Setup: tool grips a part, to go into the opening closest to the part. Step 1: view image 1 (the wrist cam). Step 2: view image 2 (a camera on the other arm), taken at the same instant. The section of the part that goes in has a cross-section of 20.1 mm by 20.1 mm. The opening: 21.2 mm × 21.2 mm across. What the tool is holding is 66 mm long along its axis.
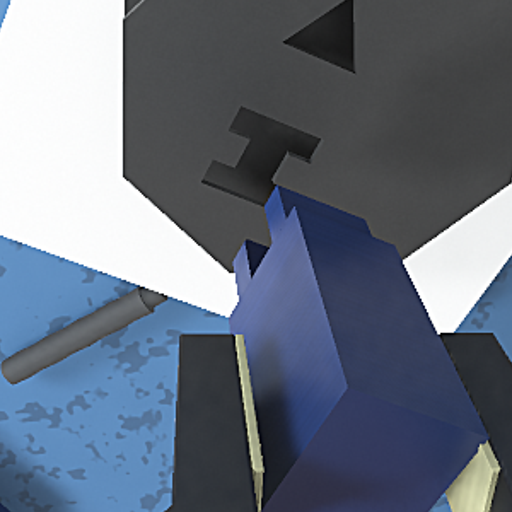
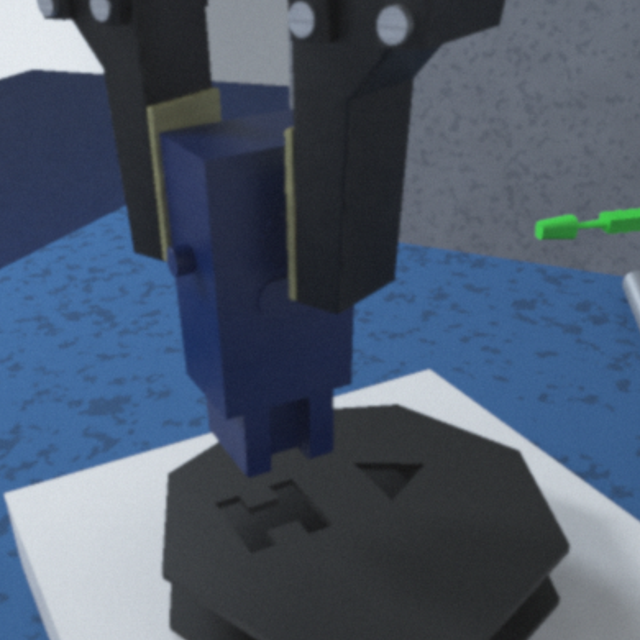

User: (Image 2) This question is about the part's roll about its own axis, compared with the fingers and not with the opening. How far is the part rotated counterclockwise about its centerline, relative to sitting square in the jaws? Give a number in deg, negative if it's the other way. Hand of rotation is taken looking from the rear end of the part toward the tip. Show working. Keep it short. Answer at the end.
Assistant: Across its tip, its midline runs from x=229, y=455 to x=309, y=431
Square in the fingers, that would run from x=240, y=463 to x=297, y=424
So it's rolled about 24° clockwise
So: -24

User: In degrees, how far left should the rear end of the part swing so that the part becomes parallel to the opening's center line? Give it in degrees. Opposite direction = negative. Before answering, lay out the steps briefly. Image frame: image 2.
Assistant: Tip at x=270, y=443
50 mm back along its center line: x=260, y=218
If it were straight, that would be at x=259, y=218
The difference has a component of 0.3 px right
At about 5.4 px/mm, that's 0.3 / 5.4 = 0.1 mm
Its rear end leans asin(0.1 / 50) = 0° that way
So: 0

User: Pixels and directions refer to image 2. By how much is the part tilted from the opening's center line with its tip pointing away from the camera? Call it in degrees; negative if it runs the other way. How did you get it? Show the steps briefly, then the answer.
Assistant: Tip at x=270, y=443
50 mm back along its center line: x=260, y=218
If it were straight, that would be at x=259, y=218
The difference has a component of 0.2 px farther from the camera
At about 1.85 px/mm, that's 0.2 / 1.85 = 0.1 mm
Its rear end leans asin(0.1 / 50) = 0° that way
So: 0

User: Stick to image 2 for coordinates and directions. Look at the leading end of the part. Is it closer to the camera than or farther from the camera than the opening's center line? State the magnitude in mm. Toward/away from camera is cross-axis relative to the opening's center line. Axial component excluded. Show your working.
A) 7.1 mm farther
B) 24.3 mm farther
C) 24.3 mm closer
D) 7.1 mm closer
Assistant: Image 2: tip at x=270, y=443, opening at x=272, y=513
Image 1: tip at x=297, y=238, opening at x=261, y=161
Let g be the gap along the axis, d the offset away from image 2's camera, and s the offset to the right in image 2
s ≈ 0.1 mm
In image 2 it looks 15.3 mm out along the axis: 0.79 g + 0.62 d = 15.3
In image 1 it looks 17.3 mm out along the axis: 0.47 g - 0.79 d - 0.39 s = 17.3
Solving: g = 24.9 mm, d = -7.1 mm
So: D
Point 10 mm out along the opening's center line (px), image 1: x=266, y=182
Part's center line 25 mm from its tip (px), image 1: x=317, y=310
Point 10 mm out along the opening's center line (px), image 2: x=271, y=480
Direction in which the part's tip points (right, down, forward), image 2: [0.06, 0.83, 0.55]
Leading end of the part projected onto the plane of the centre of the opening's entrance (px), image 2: x=274, y=532
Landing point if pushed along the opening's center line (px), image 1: x=281, y=181
